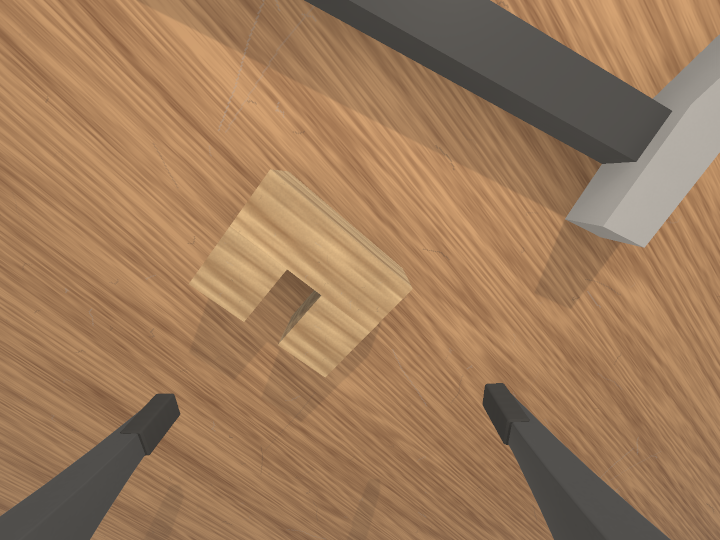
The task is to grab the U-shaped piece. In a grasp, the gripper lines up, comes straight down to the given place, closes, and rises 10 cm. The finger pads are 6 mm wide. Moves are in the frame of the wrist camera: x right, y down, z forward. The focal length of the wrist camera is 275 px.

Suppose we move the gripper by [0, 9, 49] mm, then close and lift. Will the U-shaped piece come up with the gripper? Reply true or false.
false

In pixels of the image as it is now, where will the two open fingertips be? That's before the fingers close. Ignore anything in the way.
[240, 375] and [439, 369]

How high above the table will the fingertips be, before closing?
13 mm

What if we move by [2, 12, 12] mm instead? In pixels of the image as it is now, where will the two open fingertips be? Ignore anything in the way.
[204, 418] and [472, 410]

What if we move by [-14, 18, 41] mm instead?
[205, 399] and [416, 393]

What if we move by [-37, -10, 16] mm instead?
[112, 358] and [370, 350]

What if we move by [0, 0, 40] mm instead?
[233, 362] and [445, 356]

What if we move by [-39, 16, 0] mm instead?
[62, 451] and [366, 441]

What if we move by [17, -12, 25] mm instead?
[255, 347] and [496, 340]
